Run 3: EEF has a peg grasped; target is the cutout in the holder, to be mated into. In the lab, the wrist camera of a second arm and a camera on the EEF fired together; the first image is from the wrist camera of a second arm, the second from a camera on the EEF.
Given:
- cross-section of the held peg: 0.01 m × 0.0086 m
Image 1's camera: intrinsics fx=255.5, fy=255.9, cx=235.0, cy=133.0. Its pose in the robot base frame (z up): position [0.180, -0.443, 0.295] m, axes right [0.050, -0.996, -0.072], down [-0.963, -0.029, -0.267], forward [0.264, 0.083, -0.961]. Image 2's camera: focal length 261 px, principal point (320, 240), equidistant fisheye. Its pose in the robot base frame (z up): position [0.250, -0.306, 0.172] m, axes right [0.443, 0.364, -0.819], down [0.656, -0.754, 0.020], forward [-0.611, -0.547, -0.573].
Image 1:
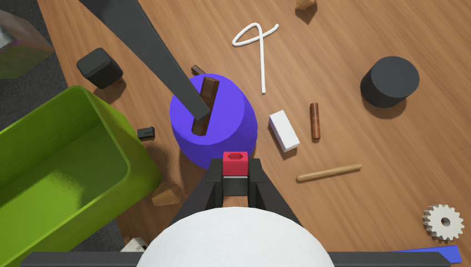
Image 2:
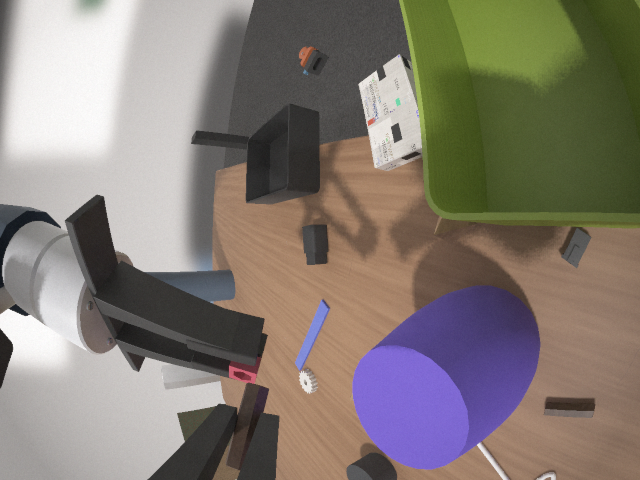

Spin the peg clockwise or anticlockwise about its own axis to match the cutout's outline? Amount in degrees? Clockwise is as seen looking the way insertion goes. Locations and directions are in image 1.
Anticlockwise, 9°
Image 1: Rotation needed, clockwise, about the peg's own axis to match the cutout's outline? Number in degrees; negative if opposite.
-9
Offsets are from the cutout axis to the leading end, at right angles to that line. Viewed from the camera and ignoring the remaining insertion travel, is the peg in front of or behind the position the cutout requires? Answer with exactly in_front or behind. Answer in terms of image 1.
behind
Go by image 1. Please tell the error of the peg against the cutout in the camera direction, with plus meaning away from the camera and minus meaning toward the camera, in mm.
+10.4 mm
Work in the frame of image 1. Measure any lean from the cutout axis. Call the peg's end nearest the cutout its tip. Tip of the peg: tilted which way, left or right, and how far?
16° to the left
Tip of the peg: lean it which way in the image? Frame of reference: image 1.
Right
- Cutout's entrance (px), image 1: (235, 156)
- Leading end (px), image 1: (198, 133)
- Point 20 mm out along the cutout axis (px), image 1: (235, 125)
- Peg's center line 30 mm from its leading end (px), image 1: (209, 87)
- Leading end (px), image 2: (257, 385)
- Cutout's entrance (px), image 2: (242, 375)
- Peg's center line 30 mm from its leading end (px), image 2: (239, 455)
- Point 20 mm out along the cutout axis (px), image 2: (231, 412)
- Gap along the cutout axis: 12.0 mm
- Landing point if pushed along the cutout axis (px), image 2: (264, 360)
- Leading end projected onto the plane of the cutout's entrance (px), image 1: (199, 150)
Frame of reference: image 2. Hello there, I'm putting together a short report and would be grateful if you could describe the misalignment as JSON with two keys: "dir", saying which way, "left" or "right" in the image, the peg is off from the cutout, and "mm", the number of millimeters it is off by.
{"dir": "right", "mm": 7.6}
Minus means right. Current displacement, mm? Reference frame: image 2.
-7.6 mm
